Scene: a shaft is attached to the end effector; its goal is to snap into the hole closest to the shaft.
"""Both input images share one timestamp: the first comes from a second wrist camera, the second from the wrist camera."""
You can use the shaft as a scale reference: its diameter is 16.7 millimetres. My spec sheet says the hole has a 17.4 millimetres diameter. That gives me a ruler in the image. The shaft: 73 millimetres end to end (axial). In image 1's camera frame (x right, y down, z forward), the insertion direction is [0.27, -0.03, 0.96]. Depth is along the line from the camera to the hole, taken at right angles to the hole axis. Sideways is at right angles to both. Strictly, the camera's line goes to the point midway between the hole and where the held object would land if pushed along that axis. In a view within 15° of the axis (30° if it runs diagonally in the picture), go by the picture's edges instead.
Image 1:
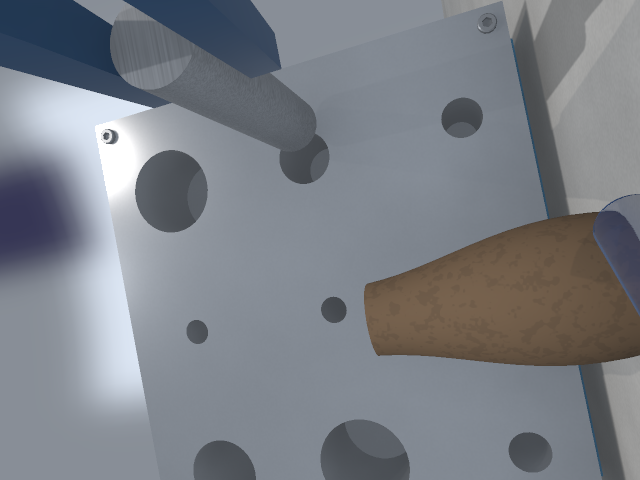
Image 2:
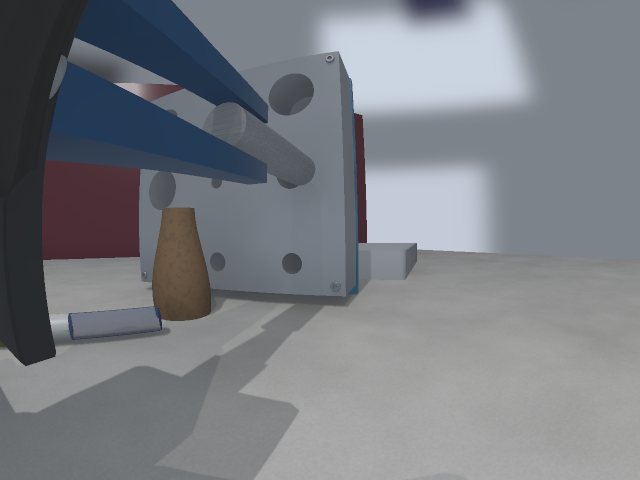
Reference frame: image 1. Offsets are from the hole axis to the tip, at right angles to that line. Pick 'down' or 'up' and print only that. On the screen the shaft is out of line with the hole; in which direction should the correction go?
down
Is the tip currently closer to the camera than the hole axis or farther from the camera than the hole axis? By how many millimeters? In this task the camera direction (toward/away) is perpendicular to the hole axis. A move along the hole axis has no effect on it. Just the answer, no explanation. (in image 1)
farther, 5.6 mm
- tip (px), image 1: x=291, y=125
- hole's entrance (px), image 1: x=304, y=157
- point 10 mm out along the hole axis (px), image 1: x=294, y=153
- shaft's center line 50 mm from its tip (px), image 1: x=216, y=79
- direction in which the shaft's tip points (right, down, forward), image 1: [0.27, -0.03, 0.96]
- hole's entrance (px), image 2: x=290, y=173
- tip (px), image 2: x=300, y=170
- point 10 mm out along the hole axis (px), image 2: x=283, y=170
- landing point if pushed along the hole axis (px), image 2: x=305, y=173
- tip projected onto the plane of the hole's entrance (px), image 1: x=299, y=130
